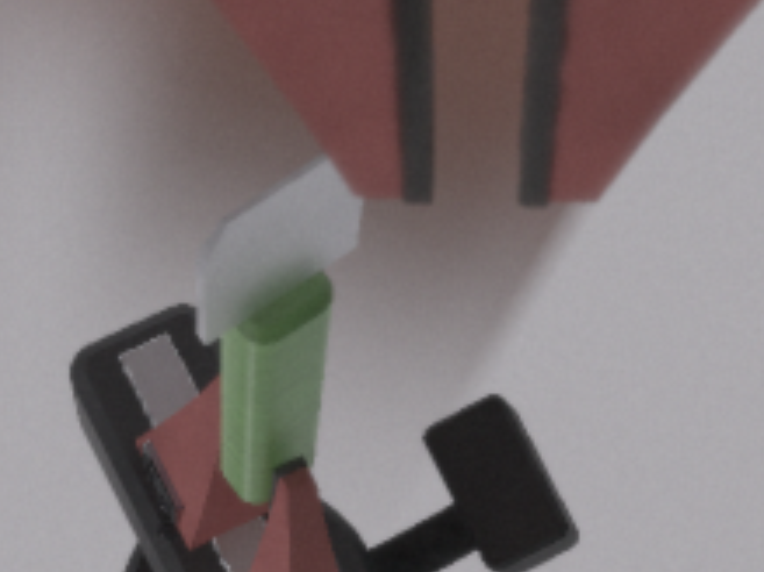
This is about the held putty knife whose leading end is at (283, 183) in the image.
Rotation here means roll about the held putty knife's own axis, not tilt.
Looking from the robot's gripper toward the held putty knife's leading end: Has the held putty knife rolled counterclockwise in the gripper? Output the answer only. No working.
no
